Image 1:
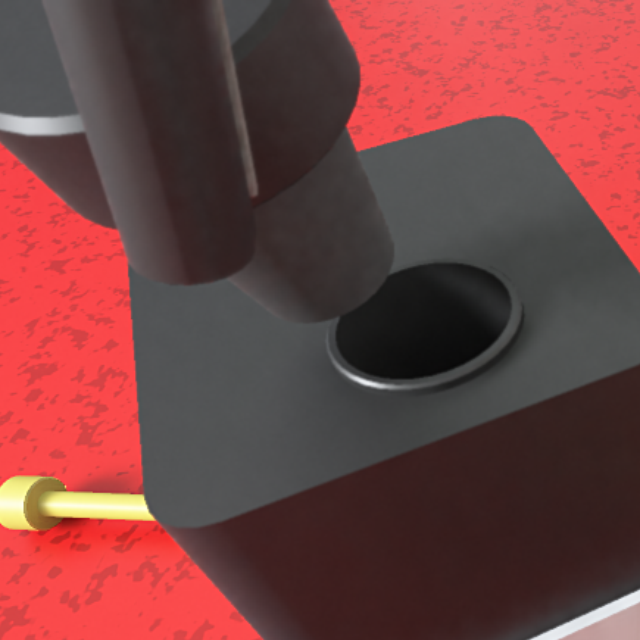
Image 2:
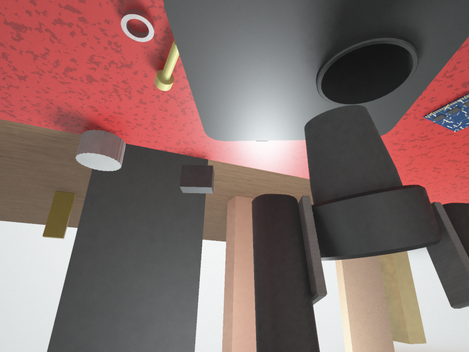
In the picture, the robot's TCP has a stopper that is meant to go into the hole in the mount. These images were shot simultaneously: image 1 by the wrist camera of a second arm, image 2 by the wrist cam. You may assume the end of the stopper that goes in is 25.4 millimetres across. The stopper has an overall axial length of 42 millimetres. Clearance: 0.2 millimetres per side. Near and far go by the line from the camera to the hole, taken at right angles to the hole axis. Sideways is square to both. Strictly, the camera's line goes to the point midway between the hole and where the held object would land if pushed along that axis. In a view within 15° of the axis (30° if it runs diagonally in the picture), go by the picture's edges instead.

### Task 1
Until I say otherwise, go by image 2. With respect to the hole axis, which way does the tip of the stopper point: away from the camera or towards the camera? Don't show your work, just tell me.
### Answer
towards
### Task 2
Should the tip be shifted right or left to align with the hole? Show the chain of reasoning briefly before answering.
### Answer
Tip at (334, 120), hole at (364, 78)
Gap along the axis ≈ 8.5 mm
Pushed straight in, it lands at (331, 99)
Its miss has a component of 35.9 px left
Scale that way ≈ 3.39 px/mm
Offset = 35.9 / 3.39 = 10.6 mm
Final answer: right
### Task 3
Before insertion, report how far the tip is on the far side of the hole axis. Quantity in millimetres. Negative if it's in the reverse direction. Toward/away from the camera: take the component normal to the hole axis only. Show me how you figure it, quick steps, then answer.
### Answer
Image 2: tip at (334, 120), hole at (364, 78)
Image 1: tip at (325, 264), hole at (424, 317)
Let g be the gap along the axis, d the offset away from image 2's camera, and s the offset to the right in image 2
s ≈ -10.6 mm
In image 2 it looks 10.3 mm out along the axis: 0.78 g + 0.63 d + 0.04 s = 10.3
In image 1 it looks -10.3 mm across the axis (right is positive): -0.92 d + 0.4 s = -10.3
Solving: g = 8.4 mm, d = 6.6 mm
Final answer: 6.6
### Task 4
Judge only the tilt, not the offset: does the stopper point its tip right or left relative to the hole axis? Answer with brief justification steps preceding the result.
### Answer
Tip at (334, 120)
30 mm back along its center line: (359, 209)
If it were straight, that would be at (346, 208)
The difference has a component of 11.8 px right
At about 3.64 px/mm, that's 11.8 / 3.64 = 3.2 mm
Its rear end leans asin(3.2 / 30) = 6° that way, so its tip points left
Final answer: left
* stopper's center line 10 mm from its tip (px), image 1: (289, 217)
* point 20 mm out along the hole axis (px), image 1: (381, 201)
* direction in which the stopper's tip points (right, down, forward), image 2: [-0.17, -0.95, 0.25]
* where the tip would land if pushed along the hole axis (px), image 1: (346, 310)
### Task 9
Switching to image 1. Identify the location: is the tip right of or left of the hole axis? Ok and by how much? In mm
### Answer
9.9 mm left
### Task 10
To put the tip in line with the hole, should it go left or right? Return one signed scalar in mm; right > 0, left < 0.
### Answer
9.9
